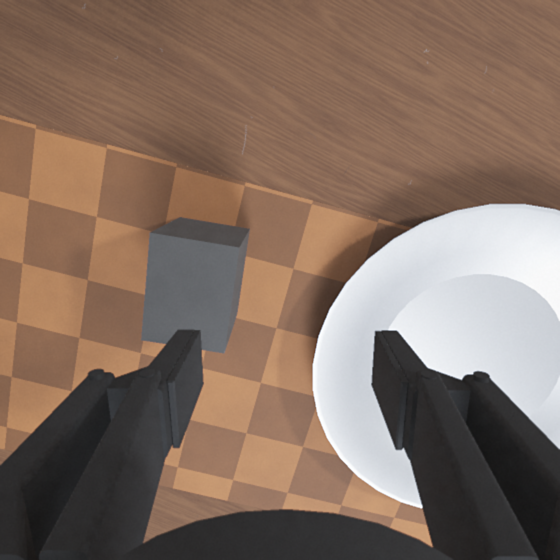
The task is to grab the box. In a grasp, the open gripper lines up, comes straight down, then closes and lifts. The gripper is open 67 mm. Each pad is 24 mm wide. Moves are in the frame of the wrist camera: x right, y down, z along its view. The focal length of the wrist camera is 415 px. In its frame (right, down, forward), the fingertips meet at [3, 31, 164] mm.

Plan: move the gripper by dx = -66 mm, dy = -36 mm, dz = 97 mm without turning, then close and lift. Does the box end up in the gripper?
No.

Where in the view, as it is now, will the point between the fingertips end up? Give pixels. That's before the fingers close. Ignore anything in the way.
[178, 271]

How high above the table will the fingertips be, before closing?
44 mm

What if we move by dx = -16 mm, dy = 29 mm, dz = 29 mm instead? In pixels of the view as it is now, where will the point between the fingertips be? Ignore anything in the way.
[250, 408]

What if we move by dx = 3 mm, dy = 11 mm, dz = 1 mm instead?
[294, 384]

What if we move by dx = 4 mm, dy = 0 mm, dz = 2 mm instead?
[297, 356]

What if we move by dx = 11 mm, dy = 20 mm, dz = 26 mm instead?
[310, 391]
